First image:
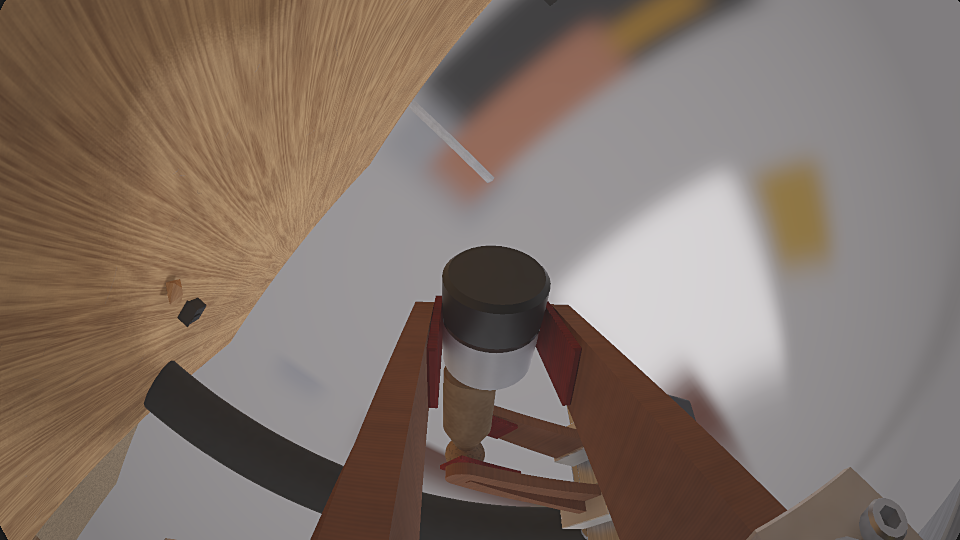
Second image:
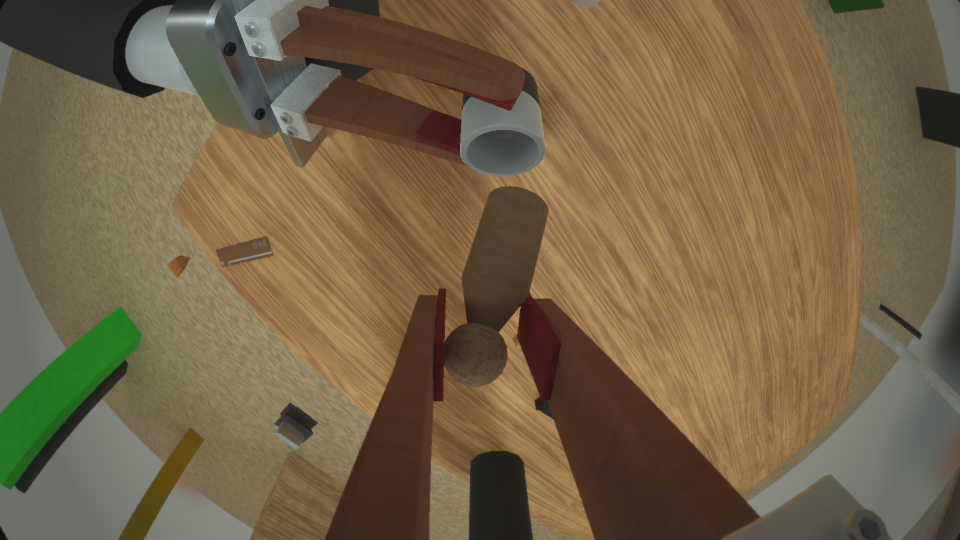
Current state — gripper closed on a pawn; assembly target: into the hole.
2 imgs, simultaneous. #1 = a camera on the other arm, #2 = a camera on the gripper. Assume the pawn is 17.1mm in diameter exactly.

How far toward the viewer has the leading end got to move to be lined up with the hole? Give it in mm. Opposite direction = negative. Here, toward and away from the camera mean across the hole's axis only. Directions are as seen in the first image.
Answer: 4.3

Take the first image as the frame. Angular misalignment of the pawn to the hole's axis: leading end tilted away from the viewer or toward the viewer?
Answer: Away
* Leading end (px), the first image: [470, 370]
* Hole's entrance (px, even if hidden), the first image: [487, 354]
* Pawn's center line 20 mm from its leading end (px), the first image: [467, 415]
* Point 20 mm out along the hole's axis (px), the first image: [482, 393]
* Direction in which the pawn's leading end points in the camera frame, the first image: [0.07, -0.94, -0.34]
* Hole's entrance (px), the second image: [502, 153]
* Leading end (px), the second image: [518, 203]
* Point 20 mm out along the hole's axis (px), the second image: [504, 215]
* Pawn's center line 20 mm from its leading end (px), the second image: [499, 269]
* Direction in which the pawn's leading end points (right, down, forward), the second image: [0.28, -0.90, 0.33]
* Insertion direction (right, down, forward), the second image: [0.00, -0.95, 0.32]
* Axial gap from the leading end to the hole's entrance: 14.0 mm
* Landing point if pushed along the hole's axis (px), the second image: [516, 163]
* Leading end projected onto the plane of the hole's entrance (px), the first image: [473, 341]
